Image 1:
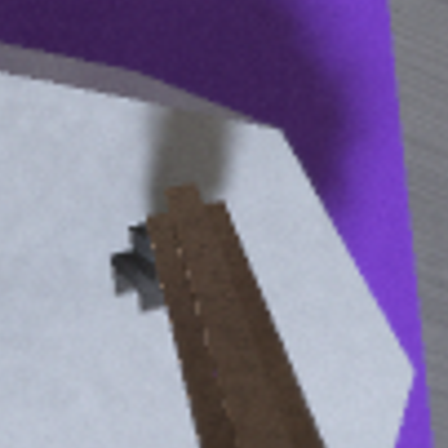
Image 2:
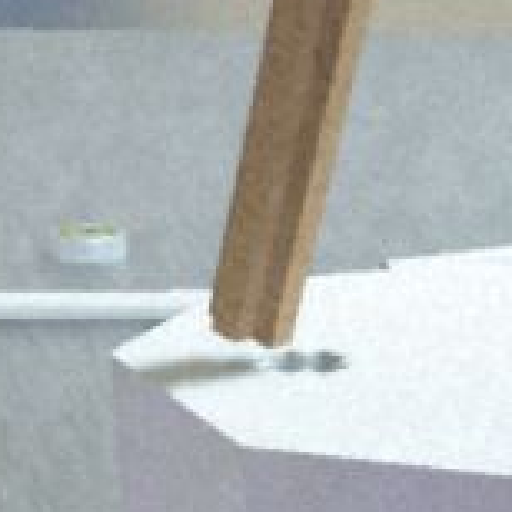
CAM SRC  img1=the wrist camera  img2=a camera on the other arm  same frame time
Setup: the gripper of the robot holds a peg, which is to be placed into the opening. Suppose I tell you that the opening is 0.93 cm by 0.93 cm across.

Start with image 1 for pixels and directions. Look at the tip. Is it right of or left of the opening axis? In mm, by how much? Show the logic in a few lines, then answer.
Tip at (187, 222), opening at (155, 265)
Gap along the axis ≈ 3.4 mm
Pushed straight in, it lands at (174, 214)
Its miss has a component of 18.4 px right
Scale that way ≈ 8.94 px/mm
Offset = 18.4 / 8.94 = 2.1 mm
=> Right, 2.1 mm

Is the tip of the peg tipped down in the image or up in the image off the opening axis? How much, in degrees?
Up, 4°

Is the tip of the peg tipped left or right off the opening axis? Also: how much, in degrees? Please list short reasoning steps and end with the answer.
Tip at (187, 222)
50 mm back along its center line: (253, 431)
If it were straight, that would be at (447, 380)
The difference has a component of 178.3 px left
At about 12.55 px/mm, that's 178.3 / 12.55 = 14.2 mm
Its tail end leans asin(14.2 / 50) = 16° that way, so its tip points right
=> Right, 16°

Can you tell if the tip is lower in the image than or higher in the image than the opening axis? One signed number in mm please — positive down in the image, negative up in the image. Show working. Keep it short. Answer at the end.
Tip at (187, 222), opening at (155, 265)
Gap along the axis ≈ 3.4 mm
Pushed straight in, it lands at (174, 214)
Its miss has a component of 49.3 px up in the image
Scale that way ≈ 9.25 px/mm
Offset = 49.3 / 9.25 = 5.3 mm
=> -5.3
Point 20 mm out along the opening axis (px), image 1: (232, 320)
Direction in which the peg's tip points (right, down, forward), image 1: [0.02, -0.23, 0.97]
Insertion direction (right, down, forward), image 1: [-0.27, -0.16, 0.95]
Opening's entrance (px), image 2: (305, 360)
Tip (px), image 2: (248, 331)
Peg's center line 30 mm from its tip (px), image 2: (314, 38)
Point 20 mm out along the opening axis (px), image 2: (301, 160)
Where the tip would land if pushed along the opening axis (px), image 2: (249, 364)
